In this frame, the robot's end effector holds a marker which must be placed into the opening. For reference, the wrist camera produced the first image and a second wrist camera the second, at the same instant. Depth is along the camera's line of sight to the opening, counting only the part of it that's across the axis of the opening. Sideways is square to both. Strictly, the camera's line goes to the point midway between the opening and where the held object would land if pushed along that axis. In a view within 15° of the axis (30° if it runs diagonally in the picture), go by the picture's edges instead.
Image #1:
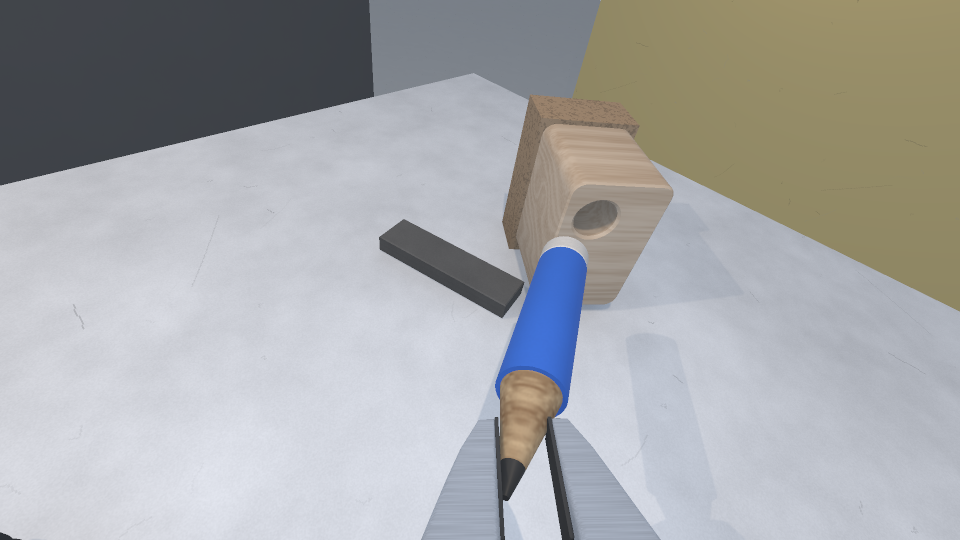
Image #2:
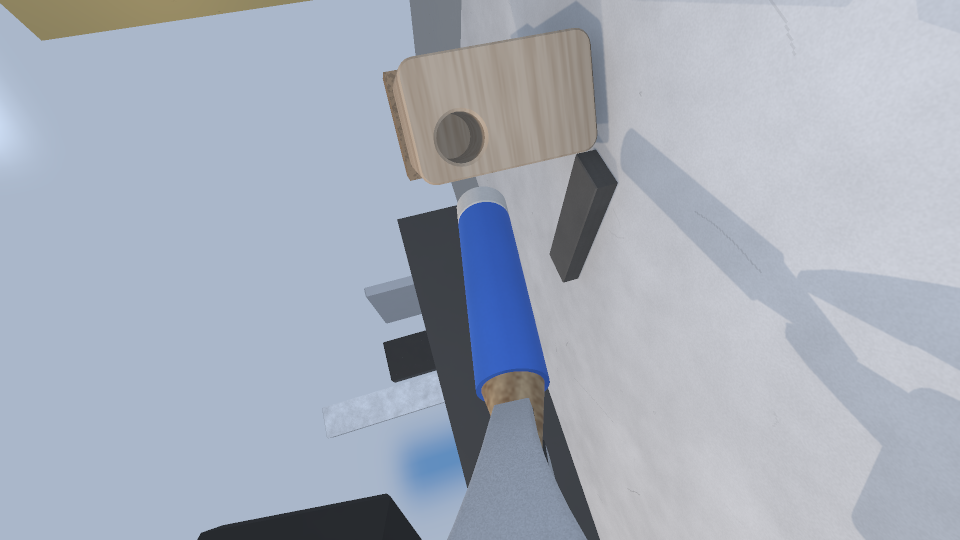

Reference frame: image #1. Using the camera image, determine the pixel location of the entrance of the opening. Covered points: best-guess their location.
[596, 220]
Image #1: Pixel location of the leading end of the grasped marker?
[565, 256]
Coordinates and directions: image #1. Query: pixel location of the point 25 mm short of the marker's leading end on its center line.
[556, 289]
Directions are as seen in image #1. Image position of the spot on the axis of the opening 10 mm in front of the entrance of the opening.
[603, 234]
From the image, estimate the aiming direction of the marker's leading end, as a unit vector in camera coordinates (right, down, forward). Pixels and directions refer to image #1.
[0.29, -0.50, 0.82]
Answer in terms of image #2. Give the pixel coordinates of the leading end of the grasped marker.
[481, 205]
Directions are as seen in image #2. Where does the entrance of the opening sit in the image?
[461, 137]
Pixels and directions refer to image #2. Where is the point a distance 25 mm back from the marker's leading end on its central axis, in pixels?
[489, 252]
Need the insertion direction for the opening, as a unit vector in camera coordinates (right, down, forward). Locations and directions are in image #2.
[-0.23, -0.32, 0.92]
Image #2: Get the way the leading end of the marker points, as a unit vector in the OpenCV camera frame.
[-0.10, -0.72, 0.69]
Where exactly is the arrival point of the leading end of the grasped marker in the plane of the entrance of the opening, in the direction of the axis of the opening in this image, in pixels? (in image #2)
[466, 194]
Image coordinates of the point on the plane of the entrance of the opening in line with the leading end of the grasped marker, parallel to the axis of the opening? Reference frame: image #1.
[549, 214]
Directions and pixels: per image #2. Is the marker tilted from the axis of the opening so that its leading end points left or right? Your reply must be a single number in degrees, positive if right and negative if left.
+6
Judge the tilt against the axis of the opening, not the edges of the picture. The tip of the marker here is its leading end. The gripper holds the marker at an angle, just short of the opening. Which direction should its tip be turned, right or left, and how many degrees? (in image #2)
Left, 6 degrees
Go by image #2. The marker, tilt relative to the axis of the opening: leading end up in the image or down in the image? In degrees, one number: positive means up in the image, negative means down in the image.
+27
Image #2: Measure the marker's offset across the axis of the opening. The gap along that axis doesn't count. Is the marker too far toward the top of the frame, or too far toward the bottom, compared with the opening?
Too far toward the bottom
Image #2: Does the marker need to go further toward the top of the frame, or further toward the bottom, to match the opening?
Further toward the top
